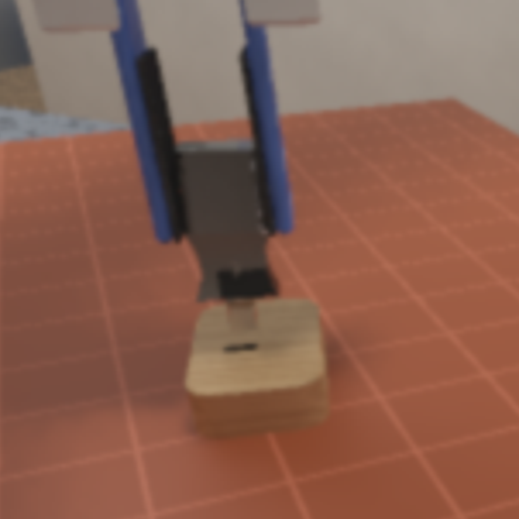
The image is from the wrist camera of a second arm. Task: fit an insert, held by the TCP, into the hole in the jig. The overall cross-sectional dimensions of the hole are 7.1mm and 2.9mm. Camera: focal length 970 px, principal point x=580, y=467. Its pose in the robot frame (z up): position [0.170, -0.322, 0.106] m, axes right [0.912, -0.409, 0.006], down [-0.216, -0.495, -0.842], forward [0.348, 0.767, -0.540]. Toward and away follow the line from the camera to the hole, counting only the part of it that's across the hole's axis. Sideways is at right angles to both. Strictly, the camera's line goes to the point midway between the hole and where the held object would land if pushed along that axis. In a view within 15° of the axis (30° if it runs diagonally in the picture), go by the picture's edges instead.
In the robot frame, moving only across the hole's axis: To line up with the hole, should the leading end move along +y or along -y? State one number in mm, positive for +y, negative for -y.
-2.6
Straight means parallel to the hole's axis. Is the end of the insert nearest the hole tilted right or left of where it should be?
left
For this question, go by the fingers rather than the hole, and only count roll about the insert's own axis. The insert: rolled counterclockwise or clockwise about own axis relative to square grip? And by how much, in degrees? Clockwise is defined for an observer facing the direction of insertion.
Can't tell exactly from this view: probably between 17° clockwise and 38° counterclockwise. A closer look or another angle would help.
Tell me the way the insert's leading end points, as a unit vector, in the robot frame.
[-0.05, -0.07, -1.00]
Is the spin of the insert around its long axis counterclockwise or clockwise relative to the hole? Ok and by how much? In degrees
Unclear from this view: probably between 34° clockwise and 21° counterclockwise. A closer look or another angle would help.
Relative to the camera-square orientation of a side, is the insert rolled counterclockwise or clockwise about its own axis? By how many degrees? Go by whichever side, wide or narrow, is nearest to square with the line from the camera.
Can't tell exactly from this view: somewhere between 20° clockwise and 36° counterclockwise. A closer look or another angle would help.
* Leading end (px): x=244, y=329
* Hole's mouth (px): x=240, y=348
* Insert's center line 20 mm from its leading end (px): x=231, y=241
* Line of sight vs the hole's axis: 66°
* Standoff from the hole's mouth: 3.1 mm
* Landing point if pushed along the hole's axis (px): x=247, y=342
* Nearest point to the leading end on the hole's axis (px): x=238, y=335
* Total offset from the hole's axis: 3.1 mm
